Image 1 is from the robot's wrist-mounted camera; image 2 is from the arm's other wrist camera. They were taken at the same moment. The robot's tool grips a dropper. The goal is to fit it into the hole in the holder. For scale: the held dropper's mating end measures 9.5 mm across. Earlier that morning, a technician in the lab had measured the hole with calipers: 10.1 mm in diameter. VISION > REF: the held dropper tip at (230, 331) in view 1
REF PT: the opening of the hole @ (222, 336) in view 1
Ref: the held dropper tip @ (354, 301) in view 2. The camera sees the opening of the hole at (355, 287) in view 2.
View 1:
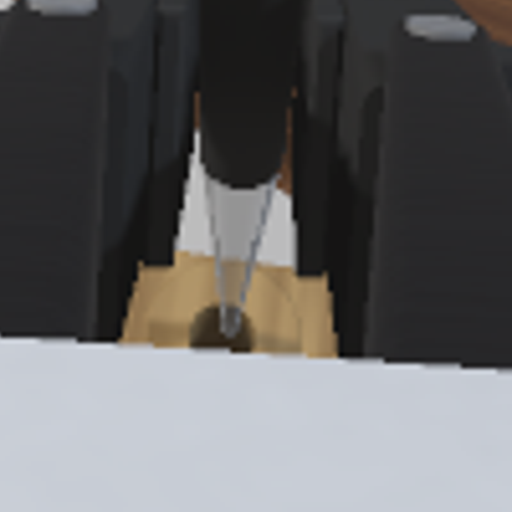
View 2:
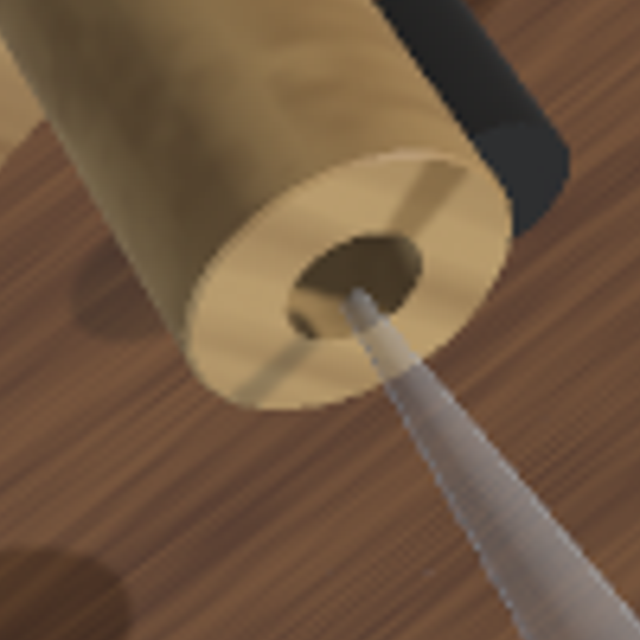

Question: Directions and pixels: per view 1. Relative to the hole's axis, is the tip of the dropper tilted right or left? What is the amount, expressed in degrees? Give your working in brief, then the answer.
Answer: Tip at (230, 331)
50 mm back along its center line: (240, 171)
If it were straight, that would be at (252, 175)
The difference has a component of 12.2 px left
At about 8.43 px/mm, that's 12.2 / 8.43 = 1.4 mm
Its back end leans asin(1.4 / 50) = 2° that way, so its tip points right
Final answer: 2° right
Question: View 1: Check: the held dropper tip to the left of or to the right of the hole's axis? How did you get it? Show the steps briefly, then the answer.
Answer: Tip at (230, 331), hole at (222, 336)
Gap along the axis ≈ 0.2 mm
Pushed straight in, it lands at (230, 332)
Its miss has a component of 6.8 px right
Scale that way ≈ 6.68 px/mm
Offset = 6.8 / 6.68 = 1.0 mm
Final answer: Right
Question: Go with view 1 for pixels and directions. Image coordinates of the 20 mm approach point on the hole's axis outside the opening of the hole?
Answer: (229, 282)
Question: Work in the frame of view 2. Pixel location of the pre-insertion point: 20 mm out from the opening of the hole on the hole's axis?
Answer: (486, 494)
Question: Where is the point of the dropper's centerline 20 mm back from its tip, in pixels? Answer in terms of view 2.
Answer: (492, 503)
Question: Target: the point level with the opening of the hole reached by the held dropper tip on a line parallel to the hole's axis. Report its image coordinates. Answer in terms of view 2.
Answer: (353, 299)
